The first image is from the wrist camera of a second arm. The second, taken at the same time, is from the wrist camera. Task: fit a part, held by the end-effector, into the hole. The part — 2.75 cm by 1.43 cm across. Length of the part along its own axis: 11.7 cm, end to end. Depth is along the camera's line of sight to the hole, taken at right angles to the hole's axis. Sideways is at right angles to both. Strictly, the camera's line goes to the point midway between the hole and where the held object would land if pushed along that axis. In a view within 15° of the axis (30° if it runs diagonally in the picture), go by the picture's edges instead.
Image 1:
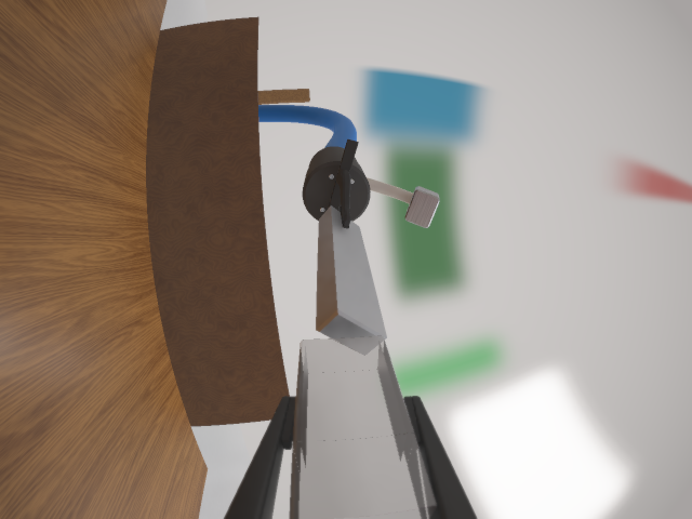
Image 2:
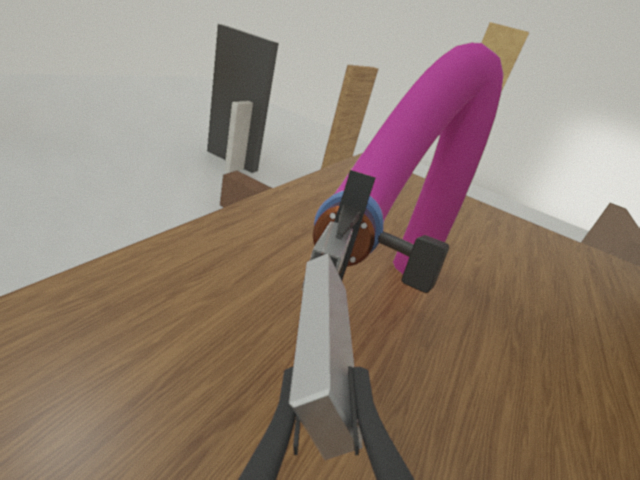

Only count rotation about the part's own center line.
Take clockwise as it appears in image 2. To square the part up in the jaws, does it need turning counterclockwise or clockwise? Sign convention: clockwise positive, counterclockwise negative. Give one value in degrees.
24

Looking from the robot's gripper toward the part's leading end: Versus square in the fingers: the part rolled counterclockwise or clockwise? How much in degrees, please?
24° counterclockwise

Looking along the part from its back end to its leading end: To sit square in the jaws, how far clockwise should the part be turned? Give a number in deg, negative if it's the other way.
24

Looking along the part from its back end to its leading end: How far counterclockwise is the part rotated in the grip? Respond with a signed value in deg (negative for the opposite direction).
24
